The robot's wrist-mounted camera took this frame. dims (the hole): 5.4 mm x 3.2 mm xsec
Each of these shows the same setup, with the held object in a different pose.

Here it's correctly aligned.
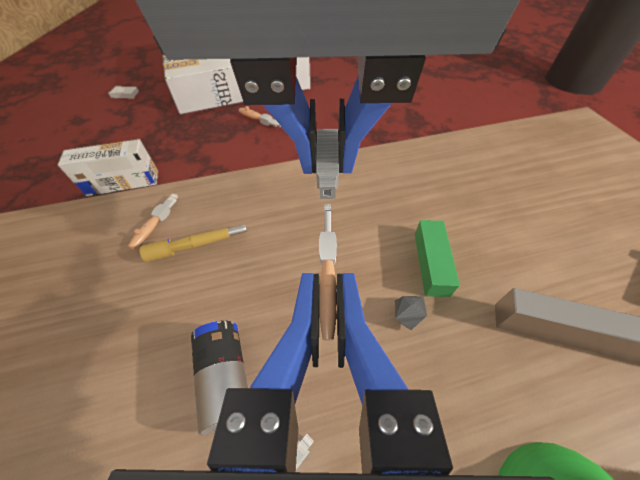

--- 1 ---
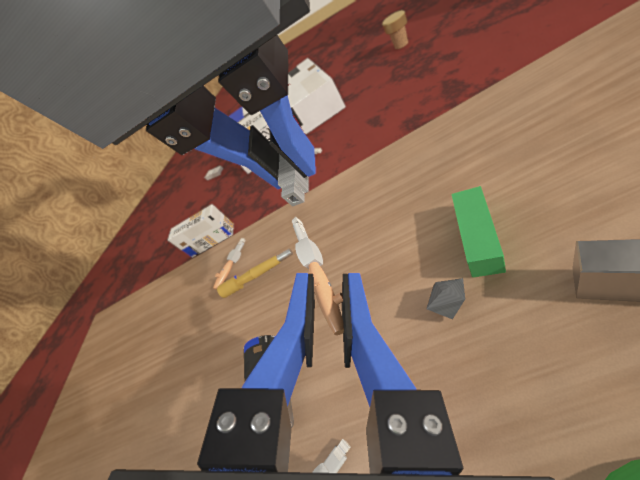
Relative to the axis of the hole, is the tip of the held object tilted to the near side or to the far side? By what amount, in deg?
10° to the far side
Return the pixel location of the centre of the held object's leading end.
[296, 220]
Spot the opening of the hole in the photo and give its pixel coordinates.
[293, 199]
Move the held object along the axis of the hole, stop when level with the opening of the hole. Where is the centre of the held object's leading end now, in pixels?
[296, 199]
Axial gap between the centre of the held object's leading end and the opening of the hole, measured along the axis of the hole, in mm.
12.1 mm

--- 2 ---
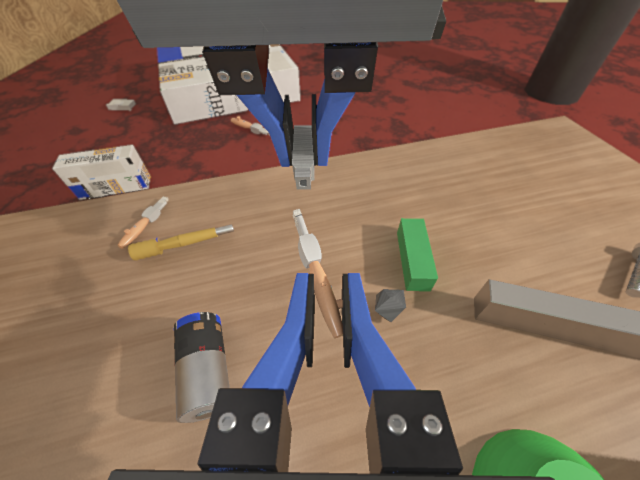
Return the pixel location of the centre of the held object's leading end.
[295, 212]
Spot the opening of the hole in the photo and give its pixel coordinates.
[303, 183]
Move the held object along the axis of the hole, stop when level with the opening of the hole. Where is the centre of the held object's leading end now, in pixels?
[297, 181]
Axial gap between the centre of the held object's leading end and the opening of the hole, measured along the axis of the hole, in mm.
17.8 mm

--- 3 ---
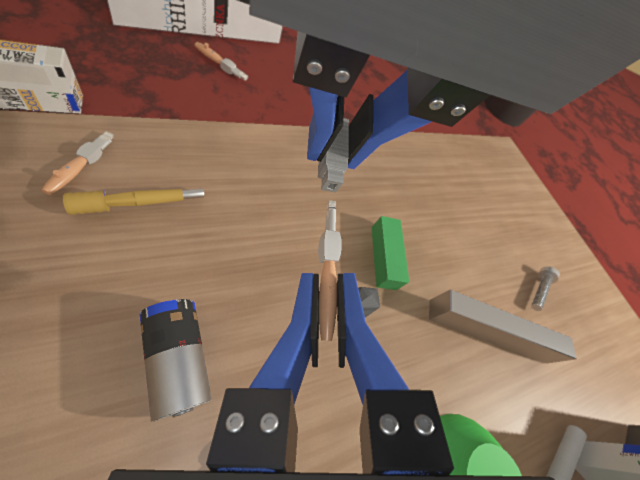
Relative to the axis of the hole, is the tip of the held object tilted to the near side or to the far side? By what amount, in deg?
0°
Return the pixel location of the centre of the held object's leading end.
[331, 202]
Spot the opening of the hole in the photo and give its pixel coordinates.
[331, 186]
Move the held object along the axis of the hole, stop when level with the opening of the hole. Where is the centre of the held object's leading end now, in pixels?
[331, 186]
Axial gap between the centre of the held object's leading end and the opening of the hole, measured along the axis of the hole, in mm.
7.9 mm

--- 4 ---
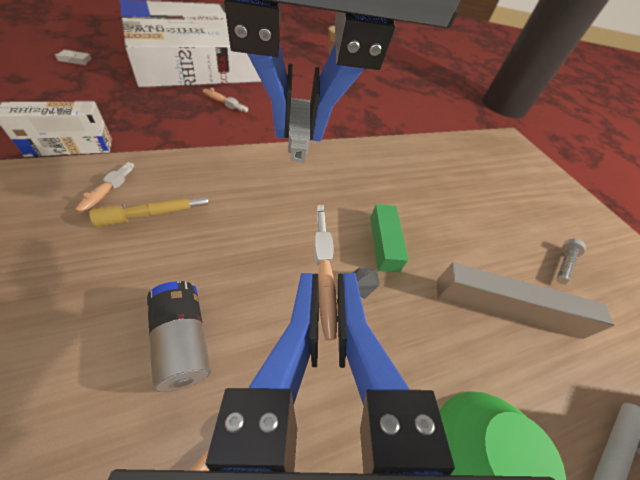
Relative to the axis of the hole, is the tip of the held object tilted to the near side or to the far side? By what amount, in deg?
1° to the near side
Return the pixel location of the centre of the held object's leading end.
[320, 207]
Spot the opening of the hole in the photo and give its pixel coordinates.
[298, 155]
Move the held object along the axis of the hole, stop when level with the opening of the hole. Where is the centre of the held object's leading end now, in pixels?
[319, 156]
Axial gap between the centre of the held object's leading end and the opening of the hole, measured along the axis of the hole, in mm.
30.0 mm
